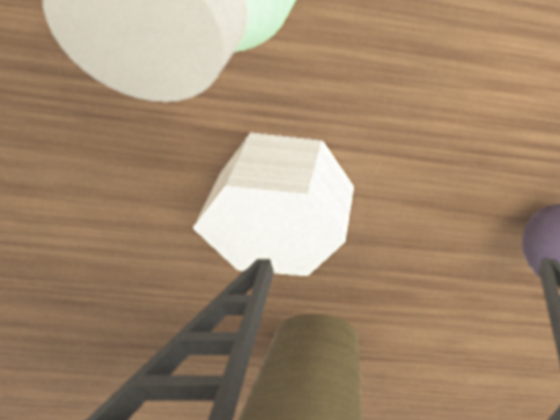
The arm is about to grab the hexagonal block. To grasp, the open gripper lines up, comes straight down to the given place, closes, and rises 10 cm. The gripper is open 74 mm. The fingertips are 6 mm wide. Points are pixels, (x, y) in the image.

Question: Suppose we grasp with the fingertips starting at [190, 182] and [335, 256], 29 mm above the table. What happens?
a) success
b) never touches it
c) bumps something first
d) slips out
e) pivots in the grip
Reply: a
